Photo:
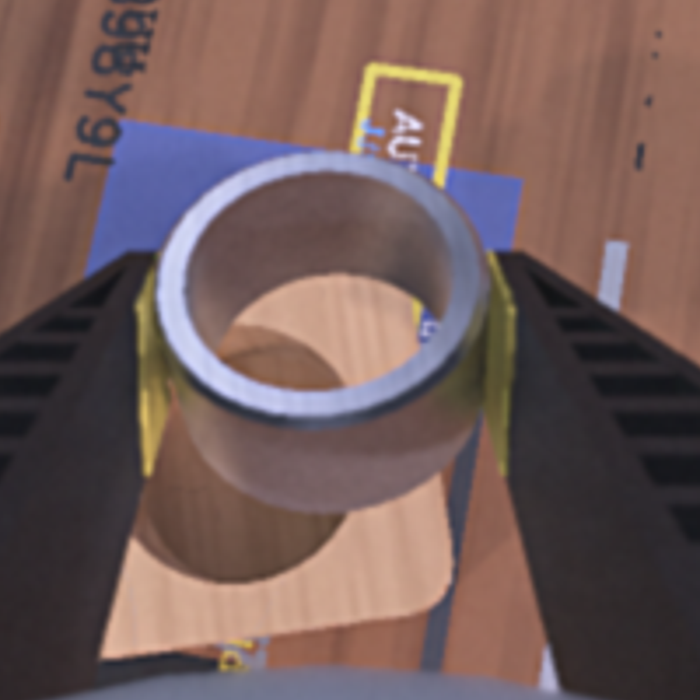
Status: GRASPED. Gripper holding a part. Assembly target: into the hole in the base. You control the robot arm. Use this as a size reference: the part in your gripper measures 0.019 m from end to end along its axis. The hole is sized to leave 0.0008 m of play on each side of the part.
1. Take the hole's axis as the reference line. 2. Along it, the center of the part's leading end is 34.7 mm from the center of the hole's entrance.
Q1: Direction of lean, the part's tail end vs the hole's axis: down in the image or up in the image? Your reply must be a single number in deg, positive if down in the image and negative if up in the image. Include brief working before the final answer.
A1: Leading end at (331, 374)
10 mm back along its center line: (324, 325)
If it were straight, that would be at (323, 356)
The difference has a component of 32.3 px up in the image
At about 9.14 px/mm, that's 32.3 / 9.14 = 3.5 mm
Its tail end leans asin(3.5 / 10) = 20° that way, so its leading end points down in the image
Final answer: -20
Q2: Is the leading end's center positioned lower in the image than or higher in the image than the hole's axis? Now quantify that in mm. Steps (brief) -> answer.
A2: Leading end at (331, 374), hole at (233, 451)
Gap along the axis ≈ 34.7 mm
Pushed straight in, it lands at (353, 420)
Its miss has a component of 30.2 px up in the image
Scale that way ≈ 7.14 px/mm
Offset = 30.2 / 7.14 = 4.2 mm
Final answer: 4.2 mm higher
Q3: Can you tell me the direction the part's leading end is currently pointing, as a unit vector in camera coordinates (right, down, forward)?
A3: [0.08, 0.55, 0.83]
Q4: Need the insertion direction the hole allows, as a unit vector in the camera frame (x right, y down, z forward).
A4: [0.09, 0.21, 0.97]
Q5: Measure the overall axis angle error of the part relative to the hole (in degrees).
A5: 21
